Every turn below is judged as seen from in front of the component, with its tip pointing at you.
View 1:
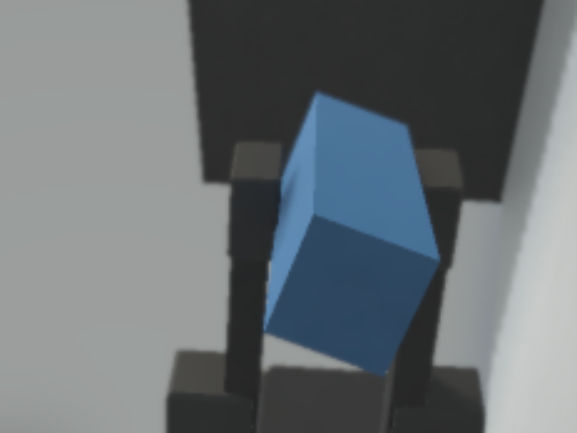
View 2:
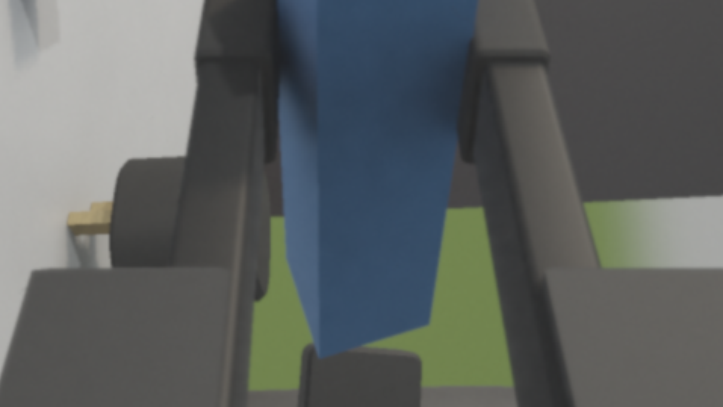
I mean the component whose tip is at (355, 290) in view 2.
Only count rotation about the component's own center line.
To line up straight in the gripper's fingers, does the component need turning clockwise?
no

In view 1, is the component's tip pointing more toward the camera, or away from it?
toward

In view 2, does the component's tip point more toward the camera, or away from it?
away

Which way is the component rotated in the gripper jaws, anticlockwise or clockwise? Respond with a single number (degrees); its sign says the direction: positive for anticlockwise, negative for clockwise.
-17.7
